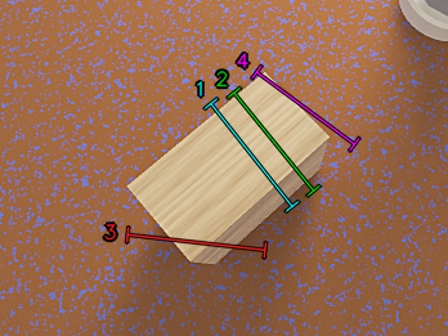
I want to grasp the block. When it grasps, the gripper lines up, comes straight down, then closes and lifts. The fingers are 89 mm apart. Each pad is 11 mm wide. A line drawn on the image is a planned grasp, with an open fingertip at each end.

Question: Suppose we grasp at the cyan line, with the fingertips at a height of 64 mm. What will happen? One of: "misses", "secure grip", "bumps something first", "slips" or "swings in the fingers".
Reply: secure grip
